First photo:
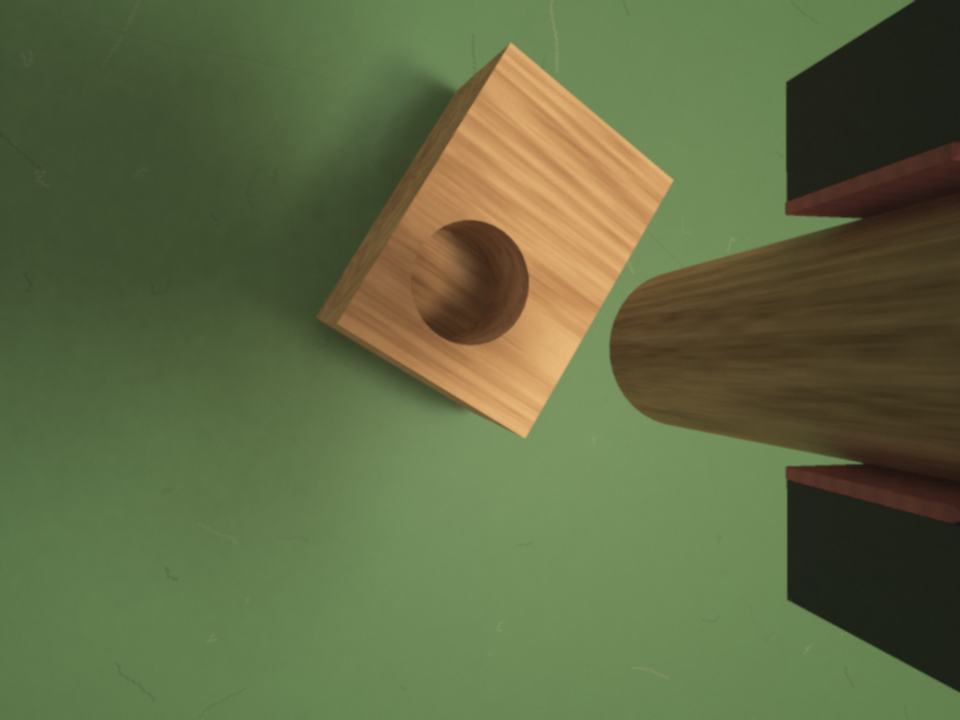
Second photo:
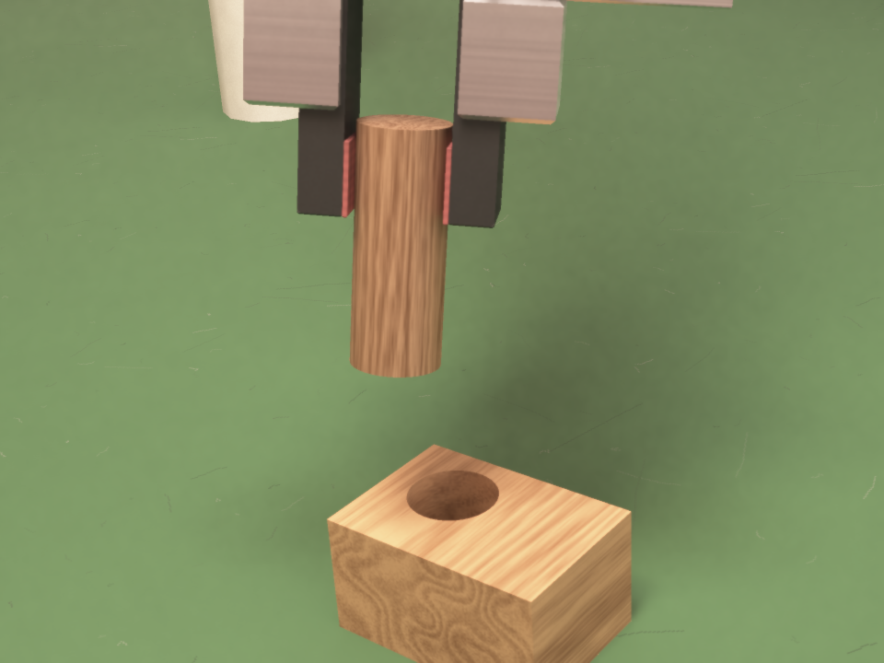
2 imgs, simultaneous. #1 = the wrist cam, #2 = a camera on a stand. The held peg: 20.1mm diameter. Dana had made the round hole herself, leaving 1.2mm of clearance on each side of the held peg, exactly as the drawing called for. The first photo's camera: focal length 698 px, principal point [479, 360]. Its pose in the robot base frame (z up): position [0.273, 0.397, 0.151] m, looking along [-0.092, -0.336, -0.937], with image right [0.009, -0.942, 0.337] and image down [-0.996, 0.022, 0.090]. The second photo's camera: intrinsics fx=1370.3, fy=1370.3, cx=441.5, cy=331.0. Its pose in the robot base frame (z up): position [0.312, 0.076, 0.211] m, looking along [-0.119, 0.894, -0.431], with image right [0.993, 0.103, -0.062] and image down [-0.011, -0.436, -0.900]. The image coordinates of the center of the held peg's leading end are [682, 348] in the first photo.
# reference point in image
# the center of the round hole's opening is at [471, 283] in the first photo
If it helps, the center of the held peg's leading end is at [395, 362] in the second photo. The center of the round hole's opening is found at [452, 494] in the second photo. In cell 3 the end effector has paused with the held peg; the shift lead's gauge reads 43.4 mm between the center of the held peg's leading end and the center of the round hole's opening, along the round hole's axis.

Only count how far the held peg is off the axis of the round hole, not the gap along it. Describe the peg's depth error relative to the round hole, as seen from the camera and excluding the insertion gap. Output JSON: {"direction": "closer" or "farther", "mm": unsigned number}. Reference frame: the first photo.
{"direction": "farther", "mm": 14.4}
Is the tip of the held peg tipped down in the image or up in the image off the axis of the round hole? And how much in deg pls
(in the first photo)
Down, 5 degrees
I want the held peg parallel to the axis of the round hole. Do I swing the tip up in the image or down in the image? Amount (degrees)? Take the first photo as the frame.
Up, 5 degrees
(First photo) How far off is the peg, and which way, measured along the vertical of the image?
8.2 mm toward the bottom
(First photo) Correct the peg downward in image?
No
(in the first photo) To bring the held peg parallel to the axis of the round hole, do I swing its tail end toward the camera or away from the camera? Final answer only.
Away
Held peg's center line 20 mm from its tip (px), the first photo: [776, 345]
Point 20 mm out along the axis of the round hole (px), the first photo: [514, 281]
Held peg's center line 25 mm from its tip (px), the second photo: [399, 251]
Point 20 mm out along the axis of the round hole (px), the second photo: [447, 422]
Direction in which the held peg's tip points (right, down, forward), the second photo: [-0.05, 0.95, 0.30]
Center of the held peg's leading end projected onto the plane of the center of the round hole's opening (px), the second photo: [409, 527]
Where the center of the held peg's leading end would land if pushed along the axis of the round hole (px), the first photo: [542, 331]
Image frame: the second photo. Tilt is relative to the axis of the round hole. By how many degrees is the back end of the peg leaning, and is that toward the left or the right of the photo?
7°, toward the right.
